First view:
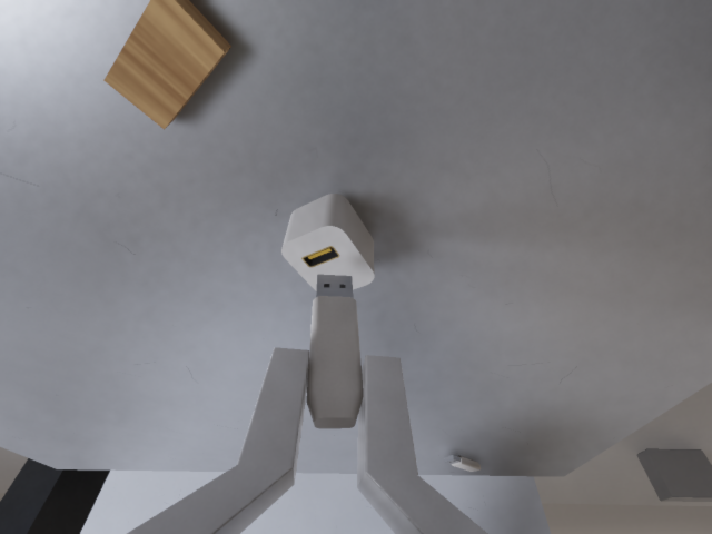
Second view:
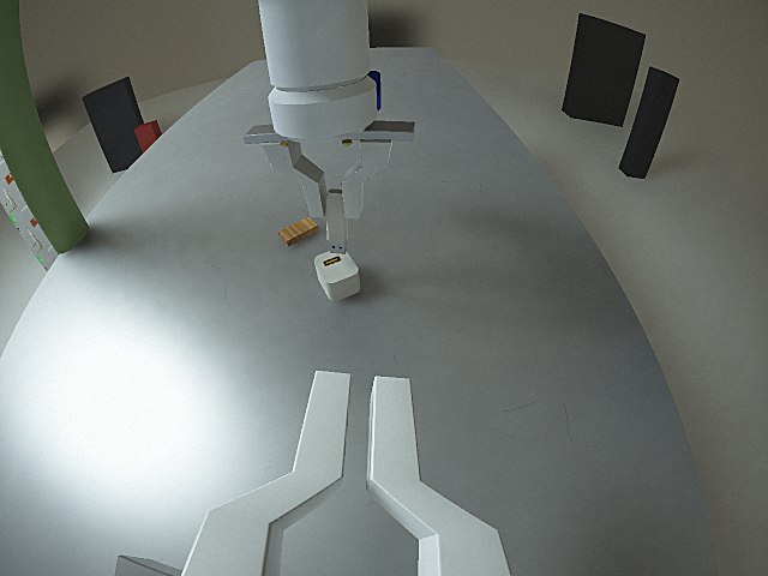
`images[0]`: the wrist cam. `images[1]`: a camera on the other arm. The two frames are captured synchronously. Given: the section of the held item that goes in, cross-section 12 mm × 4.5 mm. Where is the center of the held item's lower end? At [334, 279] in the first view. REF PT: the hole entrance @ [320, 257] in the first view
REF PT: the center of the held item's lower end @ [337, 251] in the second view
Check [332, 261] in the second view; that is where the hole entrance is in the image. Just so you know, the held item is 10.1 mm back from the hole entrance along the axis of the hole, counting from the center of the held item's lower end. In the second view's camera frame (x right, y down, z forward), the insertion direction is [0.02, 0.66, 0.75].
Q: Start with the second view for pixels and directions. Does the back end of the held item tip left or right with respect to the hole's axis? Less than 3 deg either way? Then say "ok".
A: right
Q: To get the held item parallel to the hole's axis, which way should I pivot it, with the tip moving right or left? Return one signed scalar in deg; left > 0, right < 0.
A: -5
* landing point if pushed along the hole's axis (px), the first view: [336, 259]
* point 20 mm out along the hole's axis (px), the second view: [328, 240]
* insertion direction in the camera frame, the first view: [0.02, -0.71, 0.70]
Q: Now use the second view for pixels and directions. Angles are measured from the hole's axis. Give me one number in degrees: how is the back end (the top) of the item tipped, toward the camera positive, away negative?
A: -3°
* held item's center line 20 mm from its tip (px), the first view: [334, 324]
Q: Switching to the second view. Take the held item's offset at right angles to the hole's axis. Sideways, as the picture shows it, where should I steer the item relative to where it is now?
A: Further left
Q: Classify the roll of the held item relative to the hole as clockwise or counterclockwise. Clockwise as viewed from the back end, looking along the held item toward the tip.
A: clockwise
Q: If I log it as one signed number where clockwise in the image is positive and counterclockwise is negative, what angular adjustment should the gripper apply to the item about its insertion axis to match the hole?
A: -35°
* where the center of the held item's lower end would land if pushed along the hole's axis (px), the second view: [339, 261]
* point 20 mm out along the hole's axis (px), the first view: [314, 299]
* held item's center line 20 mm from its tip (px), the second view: [337, 229]
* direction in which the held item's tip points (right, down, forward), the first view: [-0.06, -0.66, 0.75]
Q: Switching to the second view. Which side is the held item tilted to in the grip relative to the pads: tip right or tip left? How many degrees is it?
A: left, 4 deg
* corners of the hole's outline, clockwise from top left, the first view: [302, 258], [331, 246], [339, 256], [310, 267]
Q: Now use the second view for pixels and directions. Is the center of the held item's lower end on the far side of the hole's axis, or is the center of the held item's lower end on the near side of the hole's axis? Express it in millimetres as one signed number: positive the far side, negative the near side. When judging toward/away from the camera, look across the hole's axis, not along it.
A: -2
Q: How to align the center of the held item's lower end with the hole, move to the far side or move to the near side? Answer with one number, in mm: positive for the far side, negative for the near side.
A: 2
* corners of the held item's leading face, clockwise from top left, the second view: [330, 249], [346, 250], [345, 254], [329, 252]
